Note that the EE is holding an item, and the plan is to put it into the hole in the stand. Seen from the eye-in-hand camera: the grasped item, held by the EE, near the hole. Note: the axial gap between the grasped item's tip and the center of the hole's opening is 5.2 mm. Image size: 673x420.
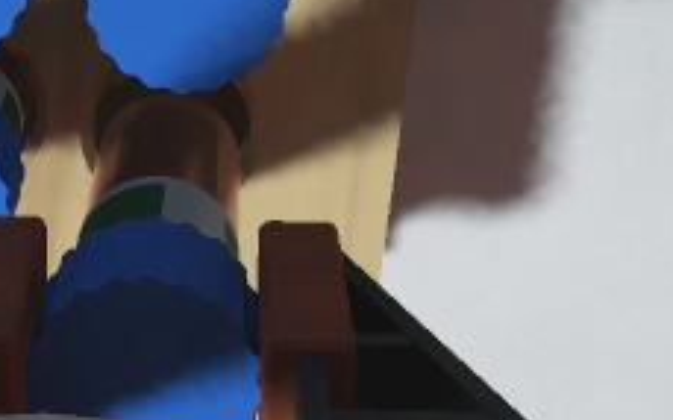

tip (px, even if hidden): [168, 157]
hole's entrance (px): [171, 133]
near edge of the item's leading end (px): [174, 97]
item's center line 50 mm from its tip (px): [143, 379]
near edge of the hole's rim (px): [178, 57]
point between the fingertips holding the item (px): [151, 296]
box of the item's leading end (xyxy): [105, 97, 231, 217]
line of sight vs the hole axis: 19°
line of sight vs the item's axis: 20°
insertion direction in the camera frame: [0.01, -0.21, 0.98]
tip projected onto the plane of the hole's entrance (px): [170, 141]
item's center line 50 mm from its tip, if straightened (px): [147, 380]
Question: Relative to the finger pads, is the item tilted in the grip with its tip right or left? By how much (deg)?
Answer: 0°
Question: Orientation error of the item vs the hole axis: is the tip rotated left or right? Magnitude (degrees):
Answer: 0°
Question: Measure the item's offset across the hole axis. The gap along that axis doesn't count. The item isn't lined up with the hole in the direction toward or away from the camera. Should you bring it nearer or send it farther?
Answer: Nearer
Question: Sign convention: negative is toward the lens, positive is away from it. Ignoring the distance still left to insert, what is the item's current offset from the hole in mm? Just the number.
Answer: 0.9
